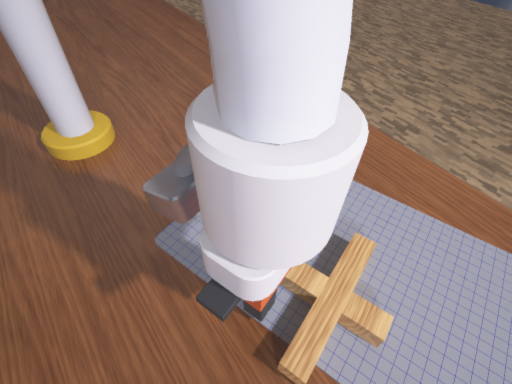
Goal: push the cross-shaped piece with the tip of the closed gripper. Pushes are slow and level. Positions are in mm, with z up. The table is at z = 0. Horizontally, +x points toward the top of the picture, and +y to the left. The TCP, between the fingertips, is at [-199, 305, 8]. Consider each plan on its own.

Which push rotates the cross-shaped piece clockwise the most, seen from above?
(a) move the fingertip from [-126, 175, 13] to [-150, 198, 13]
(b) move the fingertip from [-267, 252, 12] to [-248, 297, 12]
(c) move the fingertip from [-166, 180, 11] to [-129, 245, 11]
(b)
